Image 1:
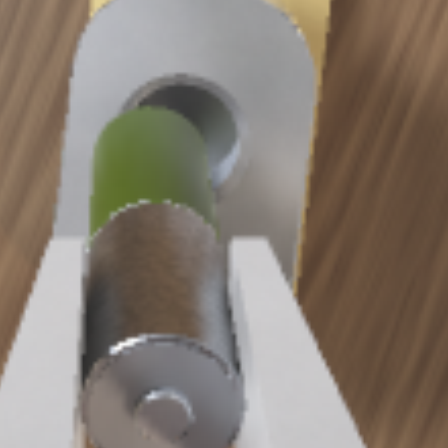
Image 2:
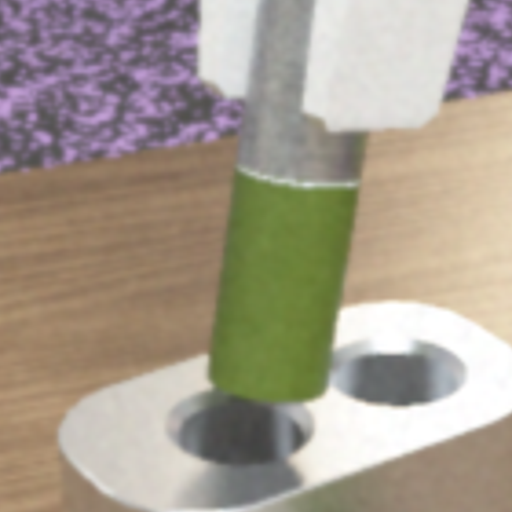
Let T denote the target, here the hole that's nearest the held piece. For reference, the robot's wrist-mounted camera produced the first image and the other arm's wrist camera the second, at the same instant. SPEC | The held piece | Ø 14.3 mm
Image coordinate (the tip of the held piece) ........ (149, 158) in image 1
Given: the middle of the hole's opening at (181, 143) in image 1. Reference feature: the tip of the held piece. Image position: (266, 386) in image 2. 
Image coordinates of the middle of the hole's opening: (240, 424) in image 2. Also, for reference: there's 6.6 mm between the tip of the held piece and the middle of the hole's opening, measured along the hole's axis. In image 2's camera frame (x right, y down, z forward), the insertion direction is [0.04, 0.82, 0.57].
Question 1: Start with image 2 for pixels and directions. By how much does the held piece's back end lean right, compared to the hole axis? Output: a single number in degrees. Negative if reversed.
+7
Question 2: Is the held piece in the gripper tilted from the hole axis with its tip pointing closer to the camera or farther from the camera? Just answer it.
Closer
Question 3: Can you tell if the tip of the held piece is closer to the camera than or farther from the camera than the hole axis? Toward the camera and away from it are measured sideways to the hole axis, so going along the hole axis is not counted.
Closer
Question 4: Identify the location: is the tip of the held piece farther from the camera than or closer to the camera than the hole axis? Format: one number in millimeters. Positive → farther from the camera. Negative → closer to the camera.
-2.1
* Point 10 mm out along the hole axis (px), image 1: (176, 157)
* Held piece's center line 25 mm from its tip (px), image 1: (155, 260)
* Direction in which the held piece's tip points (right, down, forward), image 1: [0.00, -0.26, 0.96]
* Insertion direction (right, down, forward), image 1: [0.10, -0.01, 0.99]
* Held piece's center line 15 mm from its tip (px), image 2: (284, 261)
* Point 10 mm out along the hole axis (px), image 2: (241, 351)
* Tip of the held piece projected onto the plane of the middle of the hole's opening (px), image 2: (265, 434)
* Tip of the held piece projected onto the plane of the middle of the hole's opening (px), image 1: (153, 149)
